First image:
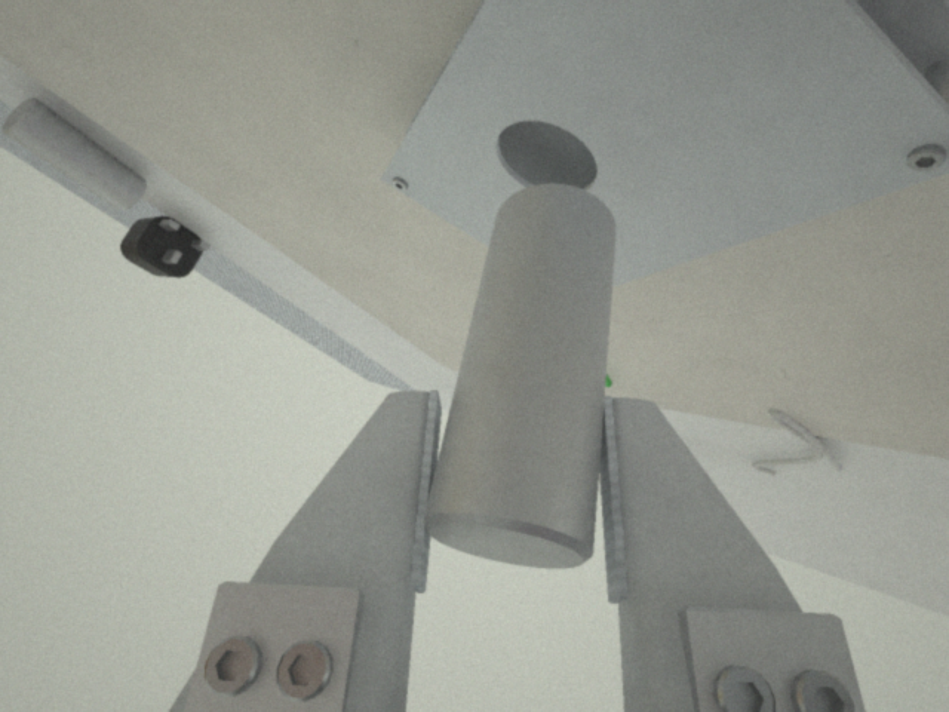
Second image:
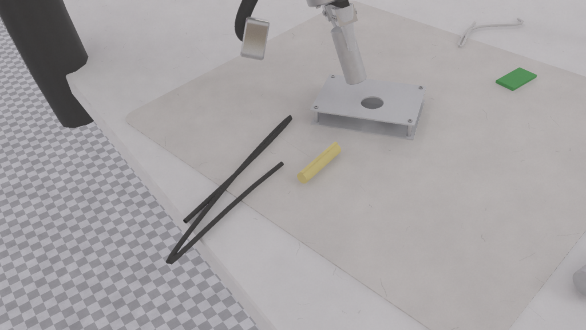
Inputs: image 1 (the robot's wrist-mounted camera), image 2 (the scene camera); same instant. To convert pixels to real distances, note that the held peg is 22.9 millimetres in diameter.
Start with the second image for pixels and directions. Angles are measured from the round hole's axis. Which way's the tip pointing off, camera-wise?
Toward the camera.
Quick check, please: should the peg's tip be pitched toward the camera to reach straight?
No
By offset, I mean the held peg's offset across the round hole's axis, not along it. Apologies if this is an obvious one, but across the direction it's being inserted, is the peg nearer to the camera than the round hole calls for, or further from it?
further
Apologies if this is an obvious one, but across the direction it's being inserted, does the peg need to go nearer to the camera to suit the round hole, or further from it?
nearer
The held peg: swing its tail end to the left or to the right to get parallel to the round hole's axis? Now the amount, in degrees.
right, 16 degrees
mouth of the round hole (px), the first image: (545, 162)
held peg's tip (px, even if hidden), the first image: (554, 228)
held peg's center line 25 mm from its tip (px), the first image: (538, 335)
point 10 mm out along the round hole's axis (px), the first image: (530, 196)
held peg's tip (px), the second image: (356, 80)
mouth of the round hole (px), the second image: (372, 102)
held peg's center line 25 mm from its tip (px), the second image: (350, 58)
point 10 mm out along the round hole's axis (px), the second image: (372, 94)
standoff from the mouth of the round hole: 25 mm
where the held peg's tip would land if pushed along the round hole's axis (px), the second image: (356, 99)
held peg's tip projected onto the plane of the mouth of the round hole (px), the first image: (596, 127)
